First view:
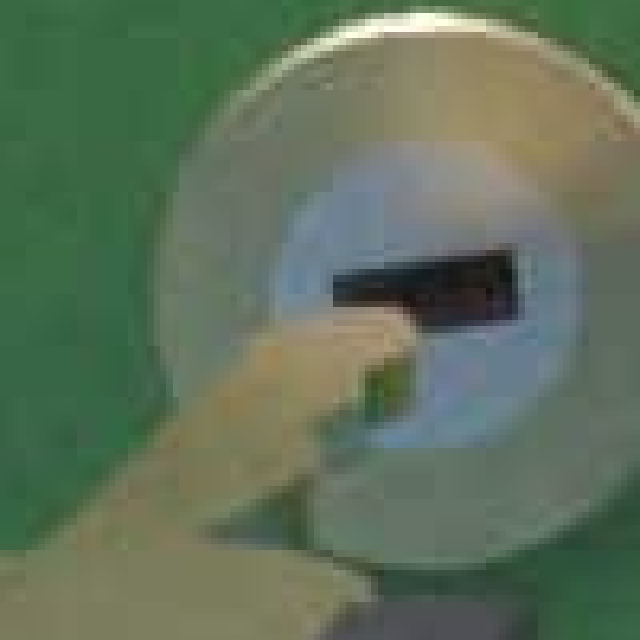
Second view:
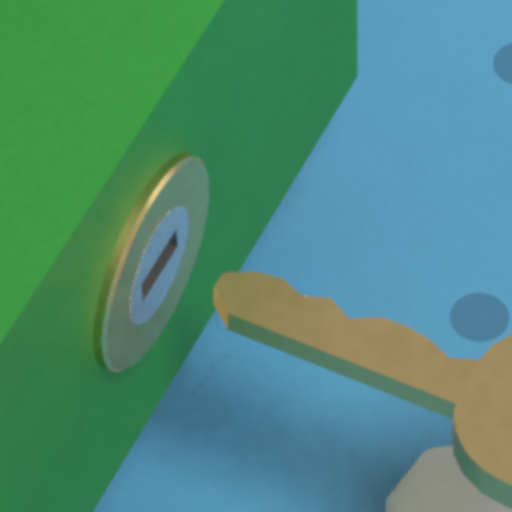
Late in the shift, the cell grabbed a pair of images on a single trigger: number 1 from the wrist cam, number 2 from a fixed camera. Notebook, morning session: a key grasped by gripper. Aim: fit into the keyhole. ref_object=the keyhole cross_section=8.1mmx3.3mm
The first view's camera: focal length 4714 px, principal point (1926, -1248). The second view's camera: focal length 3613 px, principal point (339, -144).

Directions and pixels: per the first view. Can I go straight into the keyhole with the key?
Not yet. Roll the key 7° anticlockwise, as seen from its back end. Move the key 1 mm toward the bottom of the picture. Then guide it straight in.
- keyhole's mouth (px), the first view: (426, 297)
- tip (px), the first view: (369, 338)
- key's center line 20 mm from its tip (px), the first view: (214, 506)
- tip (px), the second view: (218, 288)
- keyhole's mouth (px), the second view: (159, 265)
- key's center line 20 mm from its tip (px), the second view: (388, 355)
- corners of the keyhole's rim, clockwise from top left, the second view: (176, 228), (177, 246), (142, 302), (141, 284)
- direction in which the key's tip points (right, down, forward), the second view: [-0.90, -0.32, 0.29]
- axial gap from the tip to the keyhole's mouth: 7 mm
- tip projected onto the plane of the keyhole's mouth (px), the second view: (157, 264)
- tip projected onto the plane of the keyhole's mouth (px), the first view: (418, 285)
